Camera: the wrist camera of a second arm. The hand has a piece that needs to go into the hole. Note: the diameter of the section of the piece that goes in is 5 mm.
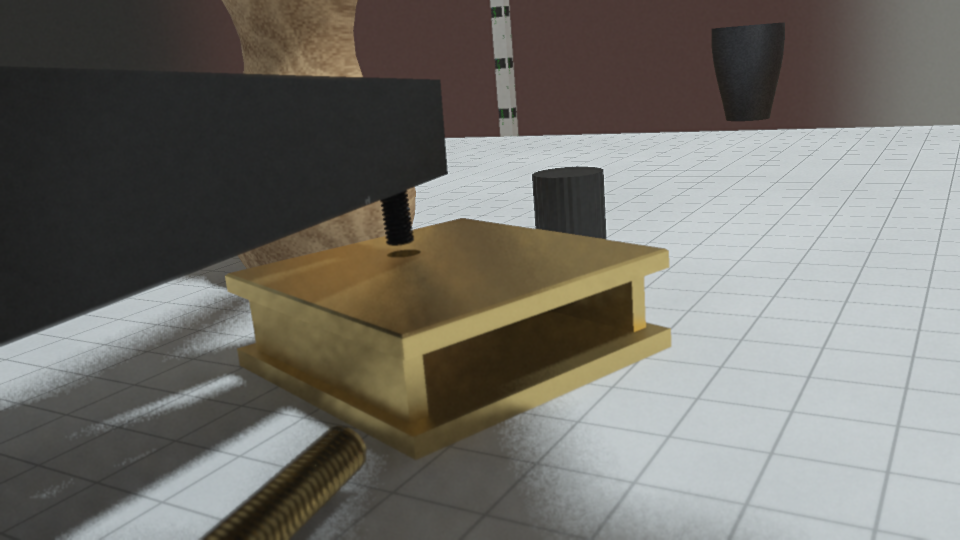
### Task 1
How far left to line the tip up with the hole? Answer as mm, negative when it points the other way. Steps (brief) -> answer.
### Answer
Tip at (400, 242), hole at (403, 253)
Gap along the axis ≈ 1.9 mm
Pushed straight in, it lands at (401, 252)
Its miss has a component of 2.2 px left
Scale that way ≈ 5.85 px/mm
Offset = 2.2 / 5.85 = 0.4 mm
So: -0.4
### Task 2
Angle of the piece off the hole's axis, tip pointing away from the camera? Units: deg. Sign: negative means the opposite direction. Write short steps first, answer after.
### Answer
If it were straight, the piece would be seen about 78° from end-on
It's seen about 76° from end-on
Its tail end leans 78 - 76 = 2° towards the camera, so its tip points away from the camera
So: 2
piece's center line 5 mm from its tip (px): (396, 213)
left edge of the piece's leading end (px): (386, 244)
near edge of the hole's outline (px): (404, 257)
